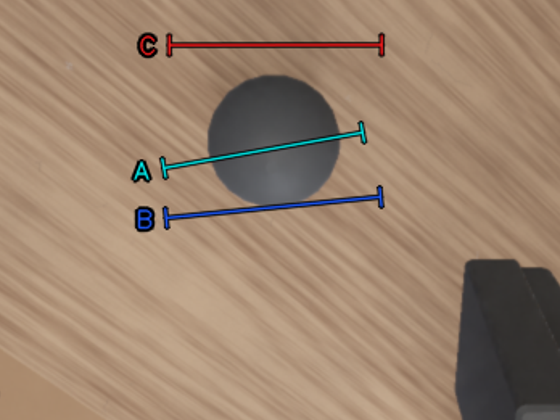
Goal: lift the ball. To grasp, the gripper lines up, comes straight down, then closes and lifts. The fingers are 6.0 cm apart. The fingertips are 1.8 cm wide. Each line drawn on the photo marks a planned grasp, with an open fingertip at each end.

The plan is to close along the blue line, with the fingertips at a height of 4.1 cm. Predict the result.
The fingers miss it, and close on air.
